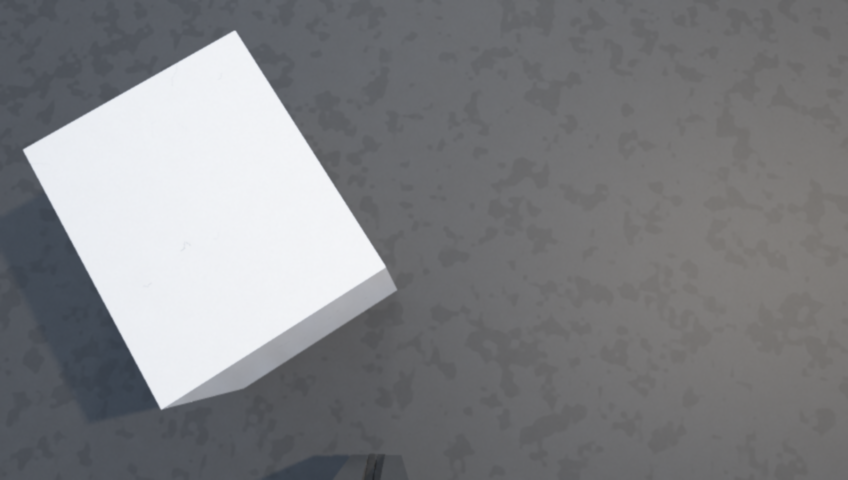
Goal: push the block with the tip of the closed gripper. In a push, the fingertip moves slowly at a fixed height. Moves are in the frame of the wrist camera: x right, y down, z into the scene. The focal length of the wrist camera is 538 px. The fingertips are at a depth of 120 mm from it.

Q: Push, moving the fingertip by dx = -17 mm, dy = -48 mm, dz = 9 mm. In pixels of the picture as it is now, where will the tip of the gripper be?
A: (311, 255)

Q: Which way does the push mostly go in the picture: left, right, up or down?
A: up

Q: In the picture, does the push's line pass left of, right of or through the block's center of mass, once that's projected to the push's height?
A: Right of it

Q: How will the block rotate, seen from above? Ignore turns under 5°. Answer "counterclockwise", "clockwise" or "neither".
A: counterclockwise
